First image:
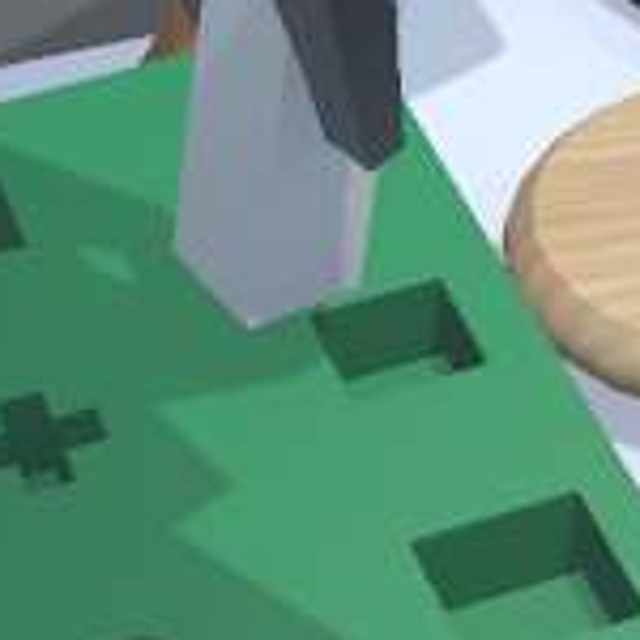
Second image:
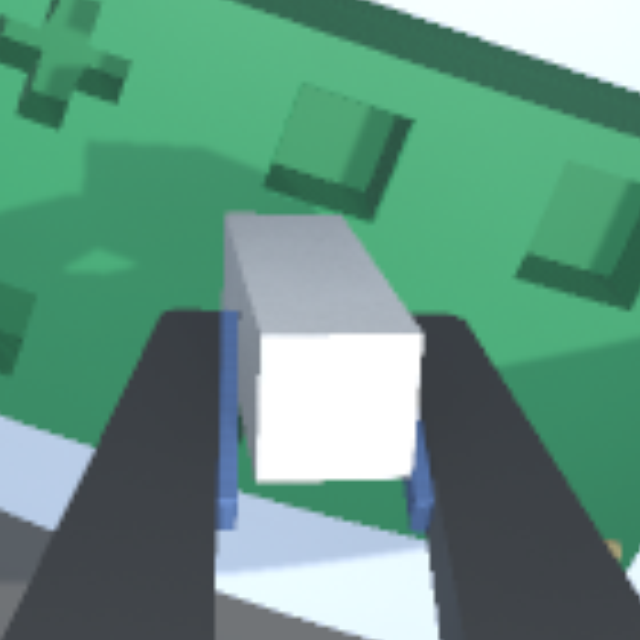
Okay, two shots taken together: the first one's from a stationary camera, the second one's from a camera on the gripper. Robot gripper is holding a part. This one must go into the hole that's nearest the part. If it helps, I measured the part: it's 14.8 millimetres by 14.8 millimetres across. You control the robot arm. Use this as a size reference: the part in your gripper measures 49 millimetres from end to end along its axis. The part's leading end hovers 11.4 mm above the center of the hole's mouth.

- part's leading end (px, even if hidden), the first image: [265, 271]
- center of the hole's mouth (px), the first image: [396, 336]
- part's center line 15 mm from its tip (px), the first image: [280, 163]
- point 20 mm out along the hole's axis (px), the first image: [384, 197]
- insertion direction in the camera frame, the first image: [0.07, 0.84, 0.54]
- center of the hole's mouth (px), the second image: [337, 155]
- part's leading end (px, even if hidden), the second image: [280, 268]
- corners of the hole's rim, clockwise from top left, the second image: [302, 84], [413, 121], [371, 223], [262, 189]
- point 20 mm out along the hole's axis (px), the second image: [346, 213]
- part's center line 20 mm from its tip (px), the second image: [300, 316]
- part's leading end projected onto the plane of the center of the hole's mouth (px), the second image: [280, 233]
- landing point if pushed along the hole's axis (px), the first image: [274, 350]
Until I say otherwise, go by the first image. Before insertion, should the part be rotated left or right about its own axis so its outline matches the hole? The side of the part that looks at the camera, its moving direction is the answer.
left
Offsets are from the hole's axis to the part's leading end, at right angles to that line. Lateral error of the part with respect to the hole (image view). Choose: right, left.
Left
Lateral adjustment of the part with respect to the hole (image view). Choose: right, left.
Right
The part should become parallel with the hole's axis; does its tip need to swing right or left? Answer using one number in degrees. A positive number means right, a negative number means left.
11
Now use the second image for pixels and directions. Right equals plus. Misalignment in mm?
-8.6 mm
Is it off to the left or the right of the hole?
left
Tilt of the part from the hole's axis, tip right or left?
left
